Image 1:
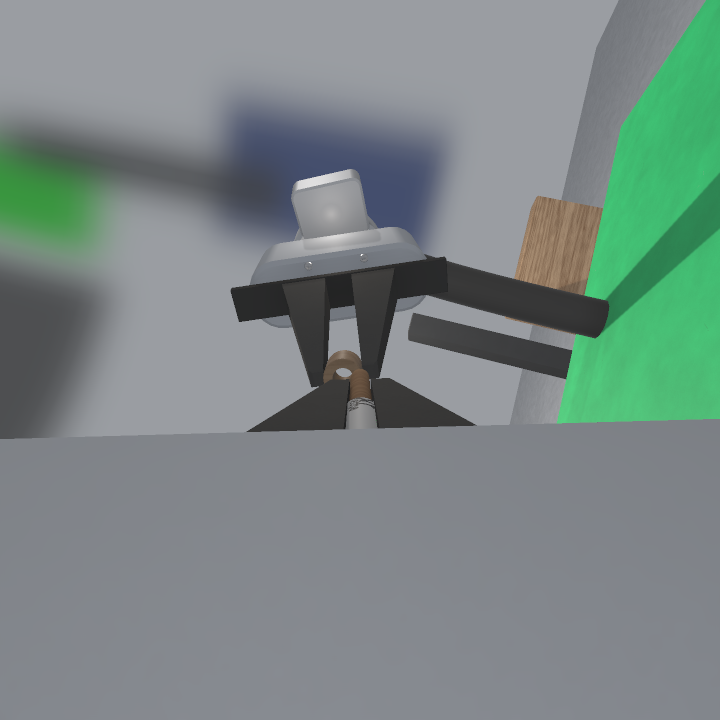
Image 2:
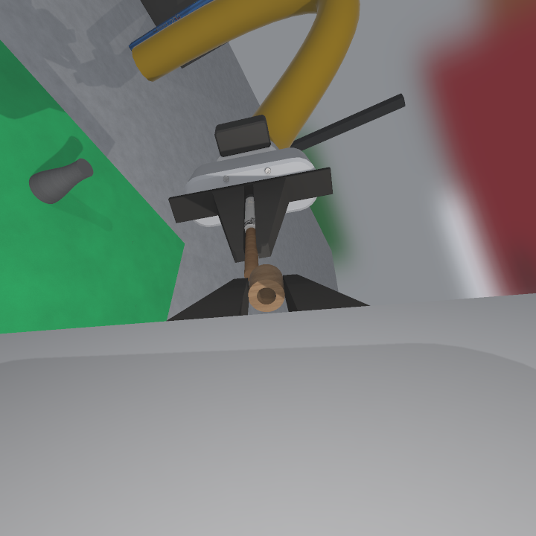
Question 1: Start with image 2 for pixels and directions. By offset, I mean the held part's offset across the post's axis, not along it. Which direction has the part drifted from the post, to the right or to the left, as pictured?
It has drifted to the right.

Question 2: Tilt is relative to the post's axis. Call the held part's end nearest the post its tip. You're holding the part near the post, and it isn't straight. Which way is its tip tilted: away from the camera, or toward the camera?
away

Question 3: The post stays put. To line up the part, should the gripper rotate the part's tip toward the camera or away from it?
Rotate the tip 4° toward the camera.
